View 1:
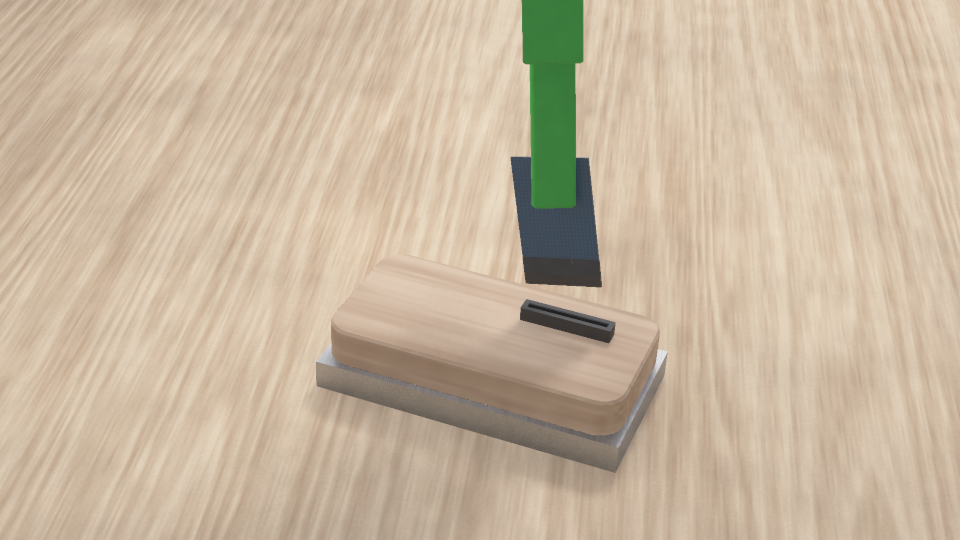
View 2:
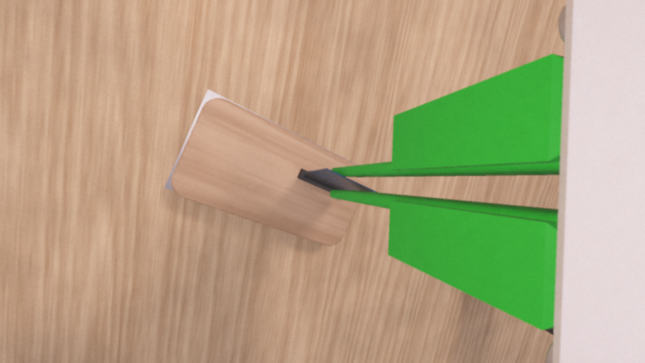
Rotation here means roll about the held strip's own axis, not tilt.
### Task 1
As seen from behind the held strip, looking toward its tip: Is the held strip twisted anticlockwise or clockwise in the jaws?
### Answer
clockwise

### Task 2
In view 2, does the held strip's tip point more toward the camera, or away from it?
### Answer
away
